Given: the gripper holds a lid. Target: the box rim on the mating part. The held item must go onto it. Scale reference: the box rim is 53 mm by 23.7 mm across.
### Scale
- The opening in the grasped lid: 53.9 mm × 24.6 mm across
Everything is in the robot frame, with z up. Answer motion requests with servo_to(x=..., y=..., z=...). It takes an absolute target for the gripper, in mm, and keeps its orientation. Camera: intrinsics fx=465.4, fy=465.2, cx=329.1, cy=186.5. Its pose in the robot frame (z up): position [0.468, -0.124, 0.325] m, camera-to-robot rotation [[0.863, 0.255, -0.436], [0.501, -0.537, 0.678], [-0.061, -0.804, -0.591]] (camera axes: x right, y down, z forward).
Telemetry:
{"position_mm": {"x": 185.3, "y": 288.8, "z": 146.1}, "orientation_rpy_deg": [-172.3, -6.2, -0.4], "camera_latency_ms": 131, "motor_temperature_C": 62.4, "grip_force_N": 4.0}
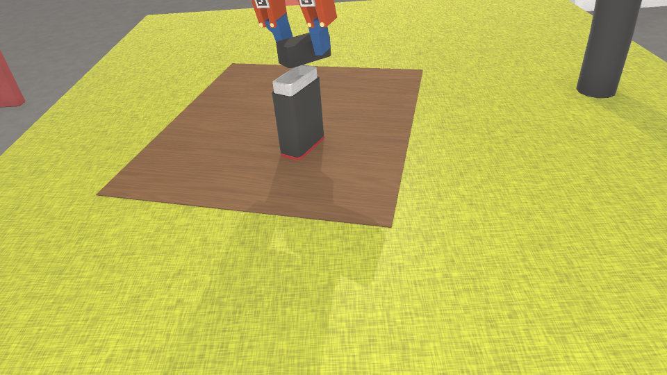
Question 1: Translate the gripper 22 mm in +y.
servo_to(x=185.3, y=310.8, z=146.1)
